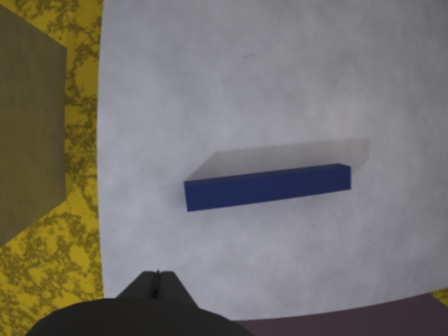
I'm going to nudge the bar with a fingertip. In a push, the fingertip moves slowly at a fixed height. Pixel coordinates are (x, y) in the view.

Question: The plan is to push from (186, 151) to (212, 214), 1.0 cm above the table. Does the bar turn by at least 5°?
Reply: Yes.
